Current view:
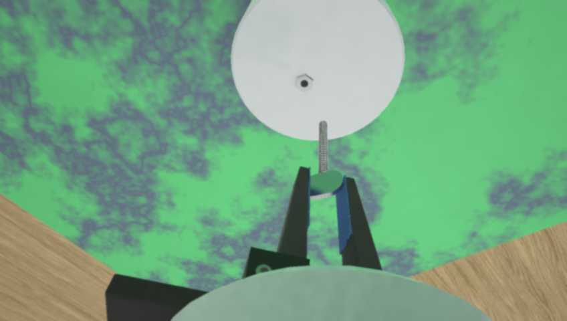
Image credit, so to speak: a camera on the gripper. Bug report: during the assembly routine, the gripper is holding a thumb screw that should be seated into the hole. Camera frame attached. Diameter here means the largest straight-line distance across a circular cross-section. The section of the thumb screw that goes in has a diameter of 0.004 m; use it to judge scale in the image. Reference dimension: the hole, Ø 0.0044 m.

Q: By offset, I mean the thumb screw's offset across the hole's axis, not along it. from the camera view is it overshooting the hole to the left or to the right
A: to the right
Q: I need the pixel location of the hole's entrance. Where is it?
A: (304, 83)
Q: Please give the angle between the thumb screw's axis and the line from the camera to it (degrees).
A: 37°
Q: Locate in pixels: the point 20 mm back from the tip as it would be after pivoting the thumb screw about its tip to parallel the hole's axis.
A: (323, 147)
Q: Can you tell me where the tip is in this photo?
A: (323, 123)
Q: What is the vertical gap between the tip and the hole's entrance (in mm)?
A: 39.1 mm
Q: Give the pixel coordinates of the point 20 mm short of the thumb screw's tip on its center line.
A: (323, 151)
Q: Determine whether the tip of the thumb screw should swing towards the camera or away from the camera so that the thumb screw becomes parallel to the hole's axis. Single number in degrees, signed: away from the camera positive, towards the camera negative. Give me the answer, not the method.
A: 6
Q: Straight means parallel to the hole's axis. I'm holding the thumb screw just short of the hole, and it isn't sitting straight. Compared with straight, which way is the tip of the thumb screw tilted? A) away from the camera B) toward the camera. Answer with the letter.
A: B
